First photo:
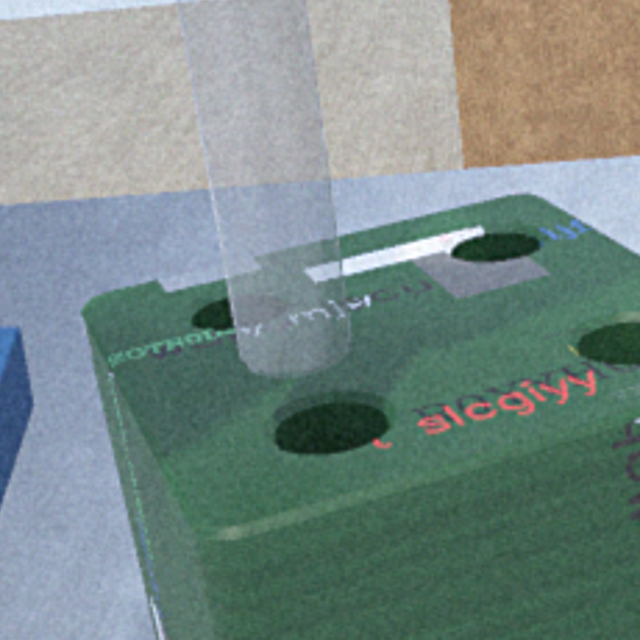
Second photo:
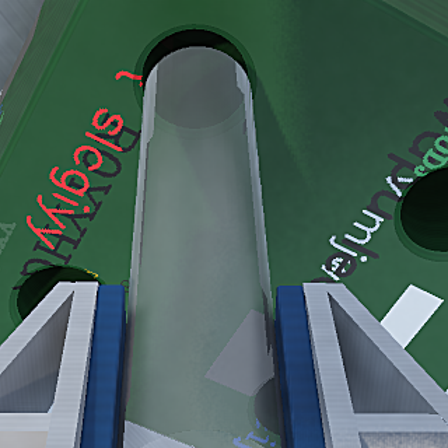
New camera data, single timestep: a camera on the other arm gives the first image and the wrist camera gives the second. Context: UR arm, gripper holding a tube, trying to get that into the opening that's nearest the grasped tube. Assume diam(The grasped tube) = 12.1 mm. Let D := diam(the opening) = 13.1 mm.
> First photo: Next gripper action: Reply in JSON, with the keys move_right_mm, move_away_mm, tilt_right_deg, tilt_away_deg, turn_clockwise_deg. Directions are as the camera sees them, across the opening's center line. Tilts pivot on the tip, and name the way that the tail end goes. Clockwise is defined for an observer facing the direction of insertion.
{"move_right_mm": 2.4, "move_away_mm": 1.9, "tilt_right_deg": 0, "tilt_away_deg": 0, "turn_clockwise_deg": 0}
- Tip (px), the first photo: x=297, y=355
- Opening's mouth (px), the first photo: x=330, y=421
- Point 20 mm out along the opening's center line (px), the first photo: x=305, y=254
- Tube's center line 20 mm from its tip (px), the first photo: x=269, y=176
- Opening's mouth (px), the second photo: x=195, y=83
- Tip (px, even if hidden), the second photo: x=197, y=94
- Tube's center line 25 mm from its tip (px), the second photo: x=199, y=206
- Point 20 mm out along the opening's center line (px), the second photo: x=195, y=162
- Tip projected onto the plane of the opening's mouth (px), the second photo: x=197, y=59
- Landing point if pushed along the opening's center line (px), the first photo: x=309, y=432
